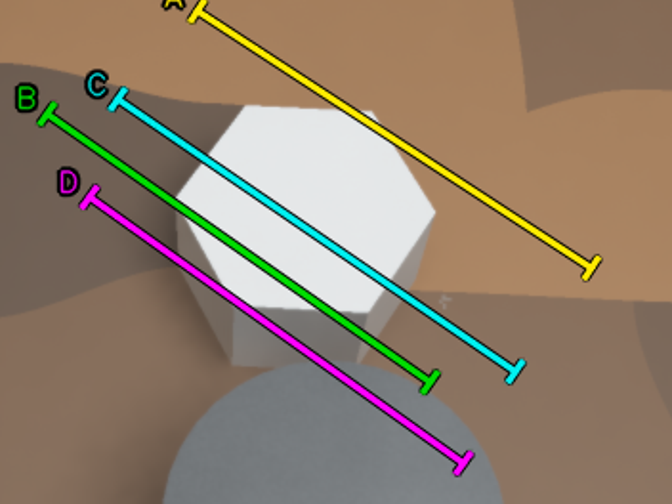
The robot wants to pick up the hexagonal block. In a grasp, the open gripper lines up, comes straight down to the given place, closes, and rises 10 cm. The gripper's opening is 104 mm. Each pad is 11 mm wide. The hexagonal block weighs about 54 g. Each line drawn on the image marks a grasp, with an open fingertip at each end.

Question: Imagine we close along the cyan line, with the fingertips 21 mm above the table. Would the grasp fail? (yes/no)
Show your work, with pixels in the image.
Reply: Open fingertips: (117, 99) and (515, 371)
Way in: clear.
The fingers overlap it by 12 mm from their tips.
Width at the pads: 46 mm
Once gripped, the pads press on it about 5° from head-on.
Weight: about 54 g
Center of mass: (300, 241), 1 mm horizontally from the middle of where it's gripped
The pads can hold that.
Answer: no
